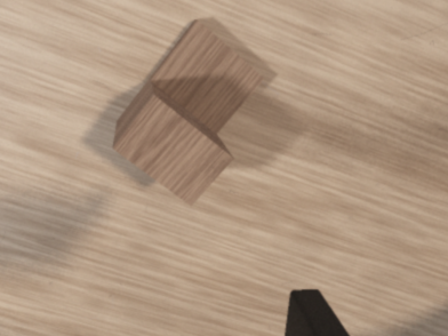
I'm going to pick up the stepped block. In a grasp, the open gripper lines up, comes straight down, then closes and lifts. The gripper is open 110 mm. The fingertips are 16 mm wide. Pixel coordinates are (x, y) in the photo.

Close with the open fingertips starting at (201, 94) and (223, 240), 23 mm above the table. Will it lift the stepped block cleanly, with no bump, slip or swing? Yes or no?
No
